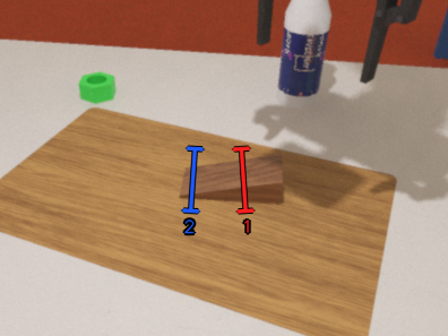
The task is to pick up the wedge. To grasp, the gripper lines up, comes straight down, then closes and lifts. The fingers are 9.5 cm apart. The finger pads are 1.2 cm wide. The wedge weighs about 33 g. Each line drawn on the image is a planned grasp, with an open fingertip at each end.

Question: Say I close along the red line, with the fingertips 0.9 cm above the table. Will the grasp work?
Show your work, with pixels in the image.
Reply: Open fingertips: [245, 211] and [241, 148]
Way in: clear.
The fingers overlap it by 1.0 cm from their tips.
Width at the pads: 4.3 cm
Once gripped, the pads press on it head-on.
Weight: about 33 g
Center of mass: [243, 180], 0.0 cm horizontally from the middle of where it's gripped
The pads can hold that.
Answer: Yes
